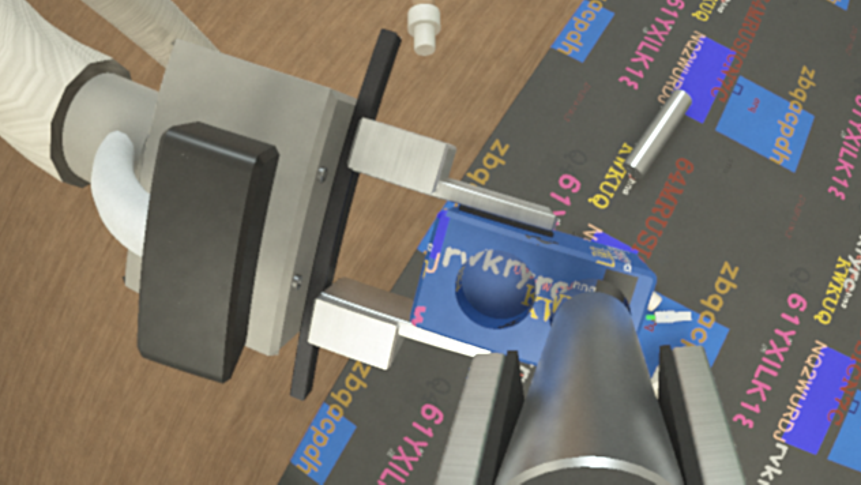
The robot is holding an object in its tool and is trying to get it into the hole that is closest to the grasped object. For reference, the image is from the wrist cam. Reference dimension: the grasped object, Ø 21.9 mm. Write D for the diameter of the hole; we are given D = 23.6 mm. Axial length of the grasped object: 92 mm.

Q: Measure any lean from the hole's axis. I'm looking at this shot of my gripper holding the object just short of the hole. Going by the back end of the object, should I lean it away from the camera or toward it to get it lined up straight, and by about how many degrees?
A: Away from the camera, 3.5°

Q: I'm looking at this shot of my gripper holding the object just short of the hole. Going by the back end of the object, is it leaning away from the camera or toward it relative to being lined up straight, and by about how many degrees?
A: Toward the camera, 3.5°

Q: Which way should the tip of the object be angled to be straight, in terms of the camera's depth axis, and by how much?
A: Toward the camera, 3.5°

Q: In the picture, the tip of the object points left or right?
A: right
